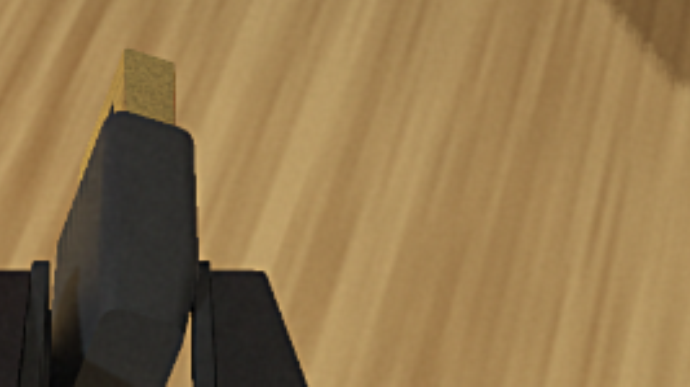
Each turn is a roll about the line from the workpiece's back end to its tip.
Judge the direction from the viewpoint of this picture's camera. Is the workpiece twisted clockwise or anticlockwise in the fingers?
Clockwise
